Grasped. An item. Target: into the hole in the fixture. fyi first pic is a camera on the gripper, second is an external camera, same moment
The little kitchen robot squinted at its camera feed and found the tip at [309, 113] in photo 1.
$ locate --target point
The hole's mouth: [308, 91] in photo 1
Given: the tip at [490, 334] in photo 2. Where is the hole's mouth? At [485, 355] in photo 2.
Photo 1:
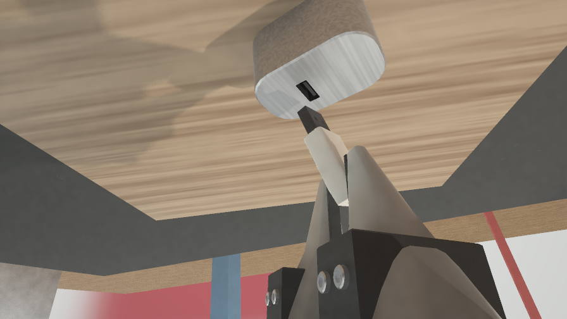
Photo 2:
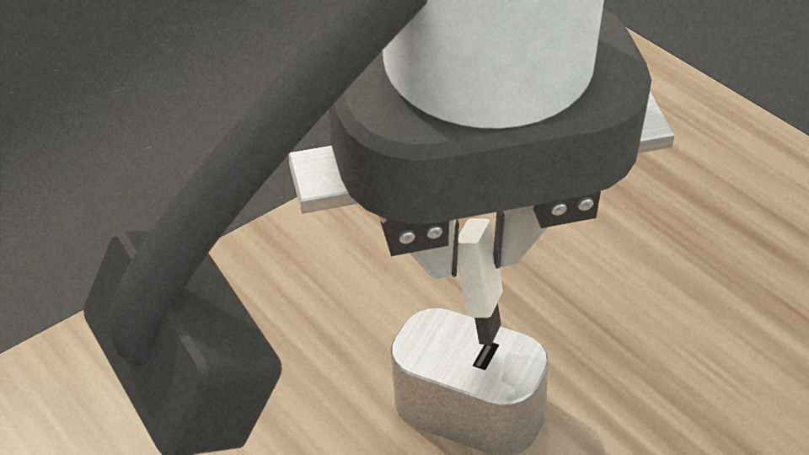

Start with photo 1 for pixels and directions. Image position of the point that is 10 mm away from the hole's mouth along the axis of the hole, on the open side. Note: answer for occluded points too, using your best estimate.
[311, 110]

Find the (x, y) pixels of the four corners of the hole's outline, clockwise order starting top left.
[295, 85], [306, 79], [320, 97], [310, 101]

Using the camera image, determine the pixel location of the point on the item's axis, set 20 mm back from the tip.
[330, 153]

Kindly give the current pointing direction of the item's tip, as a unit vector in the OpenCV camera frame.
[-0.36, -0.82, 0.45]

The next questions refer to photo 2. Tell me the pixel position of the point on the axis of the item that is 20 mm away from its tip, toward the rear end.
[481, 283]

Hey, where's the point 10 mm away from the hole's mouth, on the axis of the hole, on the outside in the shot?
[485, 335]

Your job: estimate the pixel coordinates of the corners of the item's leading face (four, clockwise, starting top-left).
[488, 323], [501, 324], [491, 345], [478, 344]

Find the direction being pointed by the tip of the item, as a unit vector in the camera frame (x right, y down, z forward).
[0.17, 0.86, 0.48]

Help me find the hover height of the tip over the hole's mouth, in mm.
10.3

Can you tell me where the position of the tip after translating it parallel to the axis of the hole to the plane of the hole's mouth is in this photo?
[490, 355]

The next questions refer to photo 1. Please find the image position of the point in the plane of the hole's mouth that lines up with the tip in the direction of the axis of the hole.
[306, 93]

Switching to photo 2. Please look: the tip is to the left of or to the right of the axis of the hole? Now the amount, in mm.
1.4 mm right

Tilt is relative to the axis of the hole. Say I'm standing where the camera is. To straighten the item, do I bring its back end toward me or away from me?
Toward

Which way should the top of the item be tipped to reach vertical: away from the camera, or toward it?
toward

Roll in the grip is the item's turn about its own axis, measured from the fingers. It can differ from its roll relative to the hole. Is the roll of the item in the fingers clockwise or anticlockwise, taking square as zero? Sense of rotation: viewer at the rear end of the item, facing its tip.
clockwise

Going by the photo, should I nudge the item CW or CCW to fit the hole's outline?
Nudge it 8° CW.

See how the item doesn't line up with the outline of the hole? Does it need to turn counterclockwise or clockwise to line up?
clockwise

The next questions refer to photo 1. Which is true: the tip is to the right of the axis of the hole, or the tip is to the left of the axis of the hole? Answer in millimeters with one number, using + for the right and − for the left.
-1.0

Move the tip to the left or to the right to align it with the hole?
right
